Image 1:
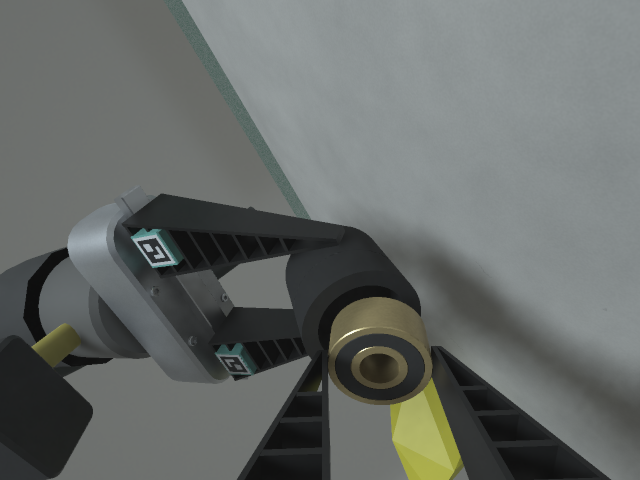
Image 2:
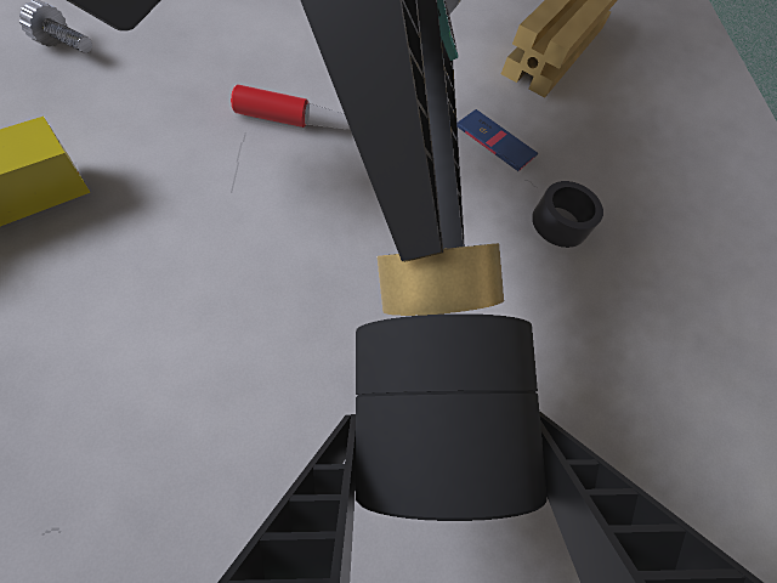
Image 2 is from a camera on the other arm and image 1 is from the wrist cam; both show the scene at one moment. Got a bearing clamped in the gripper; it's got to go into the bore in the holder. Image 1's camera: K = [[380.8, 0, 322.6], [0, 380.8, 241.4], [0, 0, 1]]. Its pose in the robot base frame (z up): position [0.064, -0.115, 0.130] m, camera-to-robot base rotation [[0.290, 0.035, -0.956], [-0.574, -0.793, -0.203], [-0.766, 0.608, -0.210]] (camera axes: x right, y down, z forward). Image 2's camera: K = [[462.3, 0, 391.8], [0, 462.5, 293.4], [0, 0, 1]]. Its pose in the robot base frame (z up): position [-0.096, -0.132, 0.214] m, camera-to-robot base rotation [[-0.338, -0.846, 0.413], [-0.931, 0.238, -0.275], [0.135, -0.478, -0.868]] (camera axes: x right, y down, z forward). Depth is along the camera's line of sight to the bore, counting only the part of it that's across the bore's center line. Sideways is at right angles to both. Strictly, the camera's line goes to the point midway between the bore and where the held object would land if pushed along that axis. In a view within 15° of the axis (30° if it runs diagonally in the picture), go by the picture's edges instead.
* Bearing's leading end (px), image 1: (377, 336)
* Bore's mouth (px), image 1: (363, 325)
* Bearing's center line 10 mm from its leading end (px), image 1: (378, 357)
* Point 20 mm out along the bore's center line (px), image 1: (384, 365)
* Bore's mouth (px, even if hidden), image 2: (442, 330)
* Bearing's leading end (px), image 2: (442, 305)
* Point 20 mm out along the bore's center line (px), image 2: (439, 255)
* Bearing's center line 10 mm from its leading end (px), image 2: (439, 267)
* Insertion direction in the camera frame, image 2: [0.02, 0.97, -0.23]
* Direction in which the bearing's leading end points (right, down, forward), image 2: [0.11, 0.99, 0.09]
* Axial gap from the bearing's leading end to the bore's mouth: 7.1 mm
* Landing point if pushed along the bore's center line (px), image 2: (443, 331)
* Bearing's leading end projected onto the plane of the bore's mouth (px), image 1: (370, 323)

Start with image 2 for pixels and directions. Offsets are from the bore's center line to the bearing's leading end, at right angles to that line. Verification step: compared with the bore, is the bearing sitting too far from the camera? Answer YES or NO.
YES

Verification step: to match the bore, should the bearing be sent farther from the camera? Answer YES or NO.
NO

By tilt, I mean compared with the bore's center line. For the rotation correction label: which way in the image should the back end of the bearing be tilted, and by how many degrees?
Right, 3°

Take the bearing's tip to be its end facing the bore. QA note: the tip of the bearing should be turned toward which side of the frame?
Left

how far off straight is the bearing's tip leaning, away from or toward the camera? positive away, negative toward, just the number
+19°

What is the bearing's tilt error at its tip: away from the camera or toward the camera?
The tip is off by 19° away from the camera.

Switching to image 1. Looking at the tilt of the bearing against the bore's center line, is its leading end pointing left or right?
Right
